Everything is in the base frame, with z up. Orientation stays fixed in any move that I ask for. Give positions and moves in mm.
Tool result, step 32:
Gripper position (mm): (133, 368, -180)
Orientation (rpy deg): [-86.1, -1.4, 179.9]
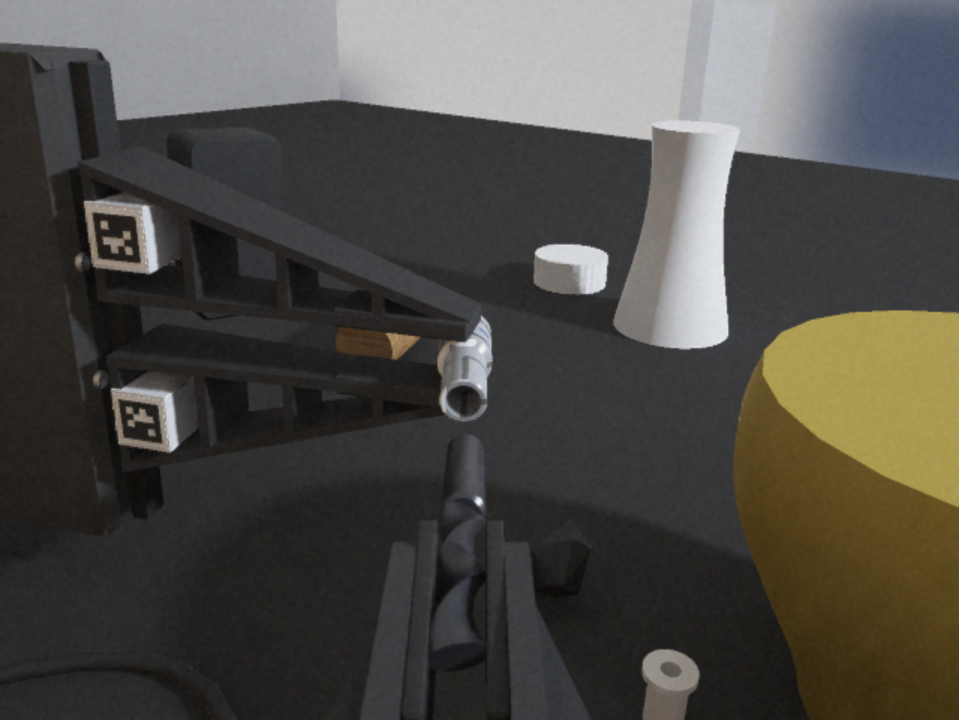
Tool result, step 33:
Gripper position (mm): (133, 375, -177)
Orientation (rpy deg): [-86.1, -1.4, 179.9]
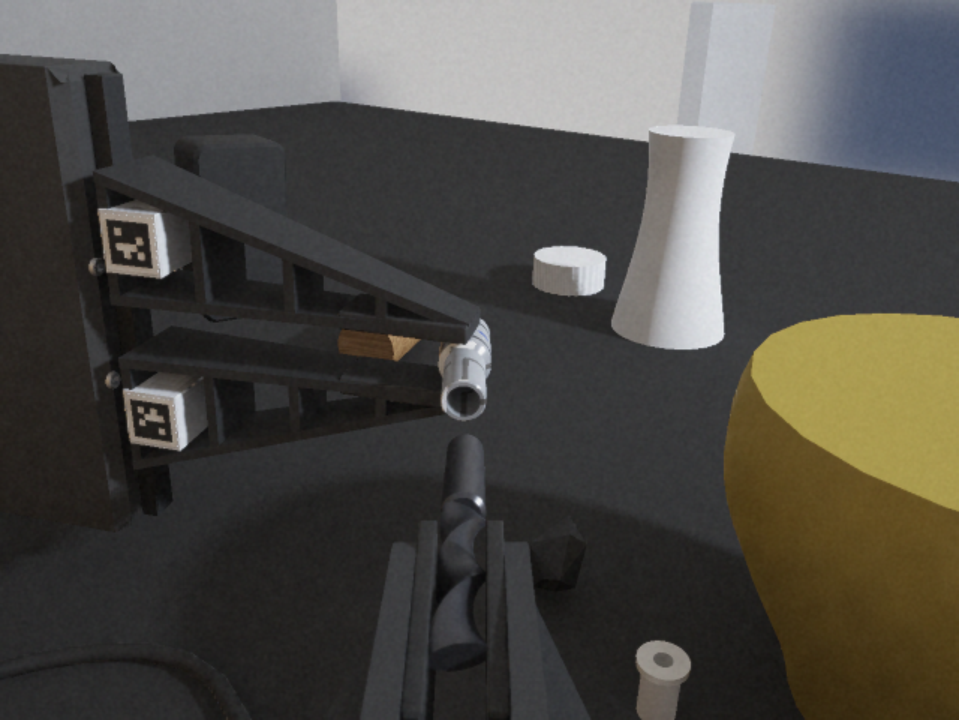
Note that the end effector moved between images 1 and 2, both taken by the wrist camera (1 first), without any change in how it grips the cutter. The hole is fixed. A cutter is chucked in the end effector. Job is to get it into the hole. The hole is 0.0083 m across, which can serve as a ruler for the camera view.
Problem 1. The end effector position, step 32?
(133, 368, -180)

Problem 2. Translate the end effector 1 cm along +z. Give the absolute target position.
(133, 375, -167)
